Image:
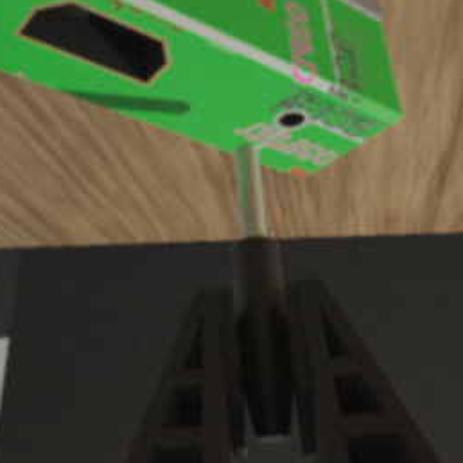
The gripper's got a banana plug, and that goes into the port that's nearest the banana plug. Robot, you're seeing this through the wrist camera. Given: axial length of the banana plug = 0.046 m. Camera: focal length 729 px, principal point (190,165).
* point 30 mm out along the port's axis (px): (314,280)
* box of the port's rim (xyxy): [278, 112, 305, 127]
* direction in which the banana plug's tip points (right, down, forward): [-0.04, -0.86, 0.51]
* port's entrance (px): (291,119)
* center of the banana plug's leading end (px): (244,147)
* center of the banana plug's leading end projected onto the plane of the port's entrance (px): (241,113)
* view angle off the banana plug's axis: 58°
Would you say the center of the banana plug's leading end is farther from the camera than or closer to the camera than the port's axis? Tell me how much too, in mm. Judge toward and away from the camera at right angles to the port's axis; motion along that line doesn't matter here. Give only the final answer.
closer, 4 mm
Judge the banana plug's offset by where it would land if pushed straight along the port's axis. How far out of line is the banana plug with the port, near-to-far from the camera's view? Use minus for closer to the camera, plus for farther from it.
-4 mm
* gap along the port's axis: 7 mm
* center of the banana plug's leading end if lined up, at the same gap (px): (296,153)
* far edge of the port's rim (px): (292,127)
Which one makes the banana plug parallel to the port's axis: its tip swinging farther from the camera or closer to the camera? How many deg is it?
0°
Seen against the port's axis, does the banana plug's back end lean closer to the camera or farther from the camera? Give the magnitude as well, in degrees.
0°
